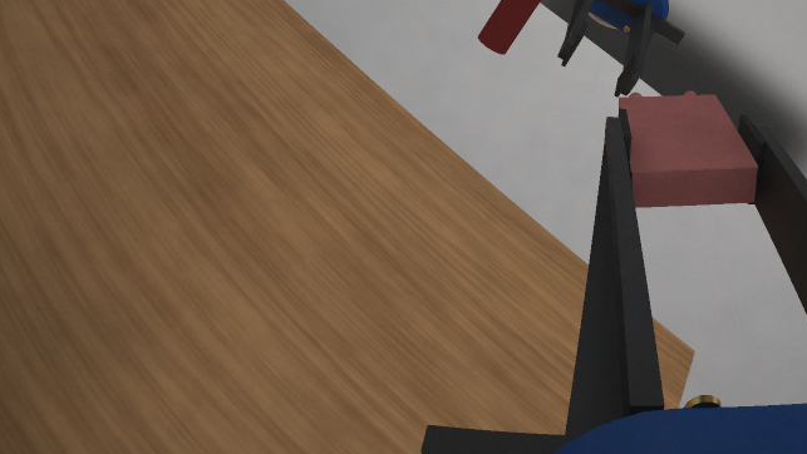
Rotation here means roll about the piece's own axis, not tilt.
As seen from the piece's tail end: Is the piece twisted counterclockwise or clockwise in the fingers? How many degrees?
Counterclockwise, 5°

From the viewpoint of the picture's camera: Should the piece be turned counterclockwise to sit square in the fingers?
No
